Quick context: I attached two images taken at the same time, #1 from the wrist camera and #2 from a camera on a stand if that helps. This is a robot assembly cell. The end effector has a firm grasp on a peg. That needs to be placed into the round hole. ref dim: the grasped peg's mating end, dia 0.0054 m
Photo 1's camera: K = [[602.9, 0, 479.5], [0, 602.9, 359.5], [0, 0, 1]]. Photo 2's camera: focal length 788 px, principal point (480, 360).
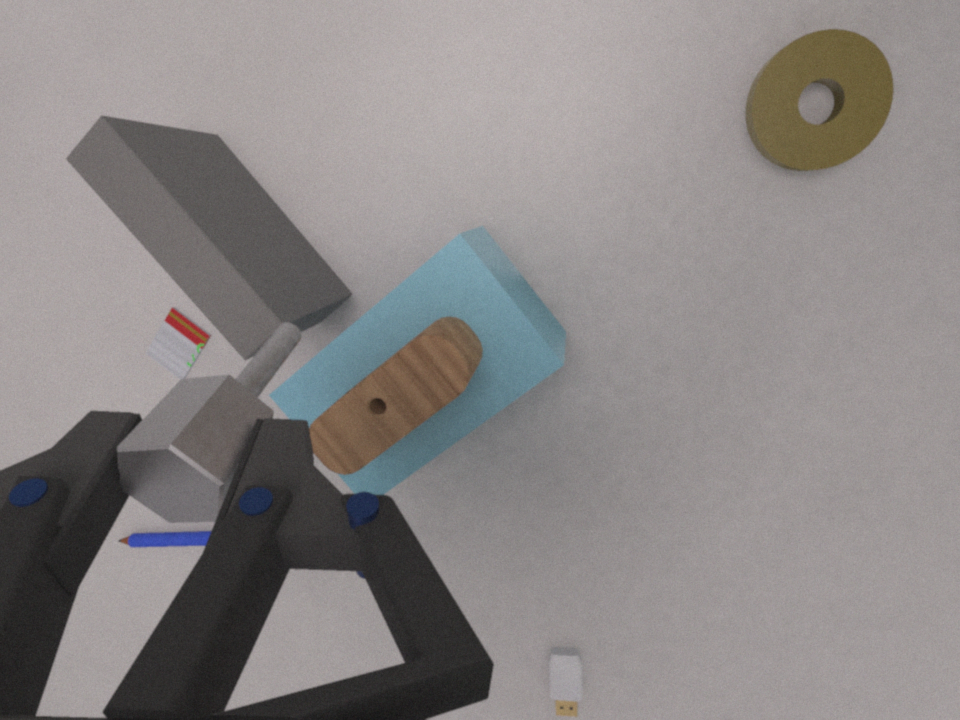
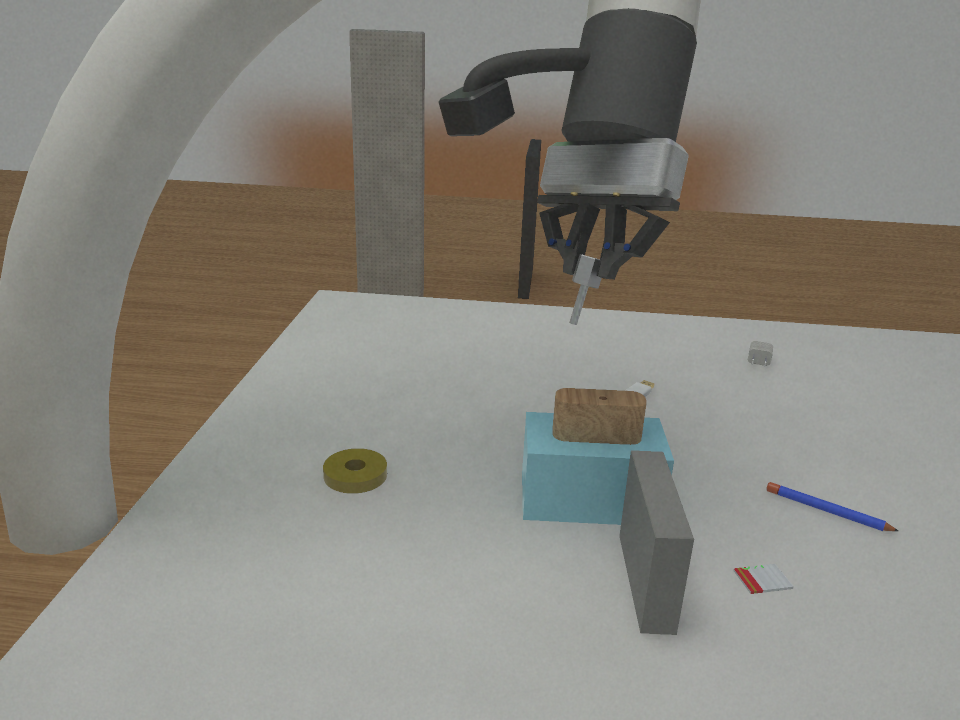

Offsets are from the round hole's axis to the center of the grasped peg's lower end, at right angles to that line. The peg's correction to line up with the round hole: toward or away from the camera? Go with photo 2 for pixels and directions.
Away
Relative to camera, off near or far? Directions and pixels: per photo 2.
Near
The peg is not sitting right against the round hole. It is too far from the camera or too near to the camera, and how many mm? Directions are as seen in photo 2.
Too near to the camera, by 33.3 mm.
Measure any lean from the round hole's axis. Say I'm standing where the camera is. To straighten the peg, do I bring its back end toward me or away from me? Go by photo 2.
Toward
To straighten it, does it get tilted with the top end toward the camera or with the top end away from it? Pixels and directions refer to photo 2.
Top toward
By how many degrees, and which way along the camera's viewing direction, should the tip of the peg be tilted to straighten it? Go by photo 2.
16° away from the camera
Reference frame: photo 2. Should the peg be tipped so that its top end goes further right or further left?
left
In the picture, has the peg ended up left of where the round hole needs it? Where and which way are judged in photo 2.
Yes
